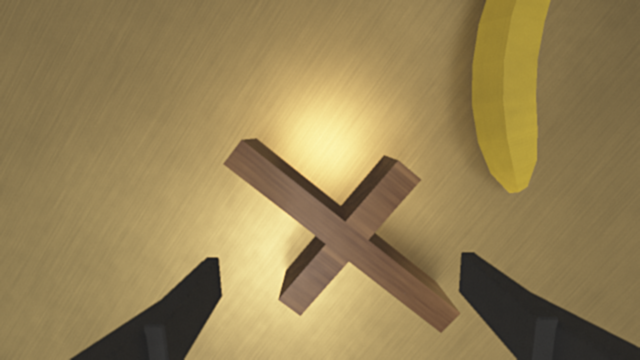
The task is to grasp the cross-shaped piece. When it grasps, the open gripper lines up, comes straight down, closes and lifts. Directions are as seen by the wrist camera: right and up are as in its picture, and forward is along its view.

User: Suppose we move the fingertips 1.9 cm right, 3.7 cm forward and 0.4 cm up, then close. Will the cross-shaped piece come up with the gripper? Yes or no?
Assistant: Yes
